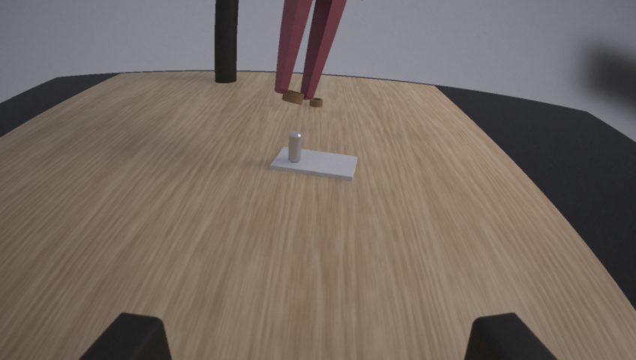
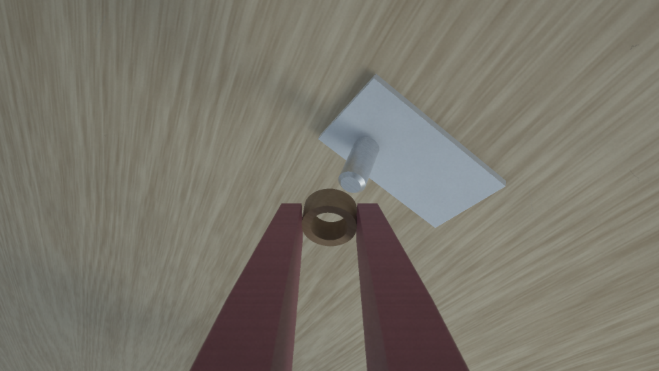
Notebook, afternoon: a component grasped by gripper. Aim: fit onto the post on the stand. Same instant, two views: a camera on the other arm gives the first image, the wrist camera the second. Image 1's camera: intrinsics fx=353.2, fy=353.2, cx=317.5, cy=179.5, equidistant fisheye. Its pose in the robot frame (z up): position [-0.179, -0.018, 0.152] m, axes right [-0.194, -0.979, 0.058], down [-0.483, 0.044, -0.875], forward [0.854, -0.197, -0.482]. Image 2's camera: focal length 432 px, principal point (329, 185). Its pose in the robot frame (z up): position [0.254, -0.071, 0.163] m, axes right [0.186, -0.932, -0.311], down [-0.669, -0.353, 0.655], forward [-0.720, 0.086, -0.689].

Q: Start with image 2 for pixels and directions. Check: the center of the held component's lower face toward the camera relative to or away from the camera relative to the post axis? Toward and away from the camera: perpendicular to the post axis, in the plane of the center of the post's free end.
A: toward
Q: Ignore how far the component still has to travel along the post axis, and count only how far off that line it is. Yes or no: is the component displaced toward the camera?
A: Yes
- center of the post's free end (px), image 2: (350, 185)
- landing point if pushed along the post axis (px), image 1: (290, 128)
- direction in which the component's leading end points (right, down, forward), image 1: [-0.26, 0.92, 0.30]
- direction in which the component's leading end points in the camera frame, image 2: [0.06, -0.62, 0.78]
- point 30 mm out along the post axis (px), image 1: (296, 101)
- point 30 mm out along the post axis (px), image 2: (328, 236)
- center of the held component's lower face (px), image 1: (291, 101)
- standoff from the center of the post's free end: 27 mm
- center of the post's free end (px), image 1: (295, 133)
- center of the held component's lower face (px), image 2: (330, 208)
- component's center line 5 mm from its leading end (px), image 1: (293, 96)
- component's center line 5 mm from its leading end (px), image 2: (329, 218)
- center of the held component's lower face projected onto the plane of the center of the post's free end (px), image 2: (350, 163)
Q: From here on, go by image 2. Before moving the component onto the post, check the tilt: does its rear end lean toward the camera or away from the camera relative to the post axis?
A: toward
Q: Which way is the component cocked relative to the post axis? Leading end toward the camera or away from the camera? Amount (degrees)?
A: away, 9°
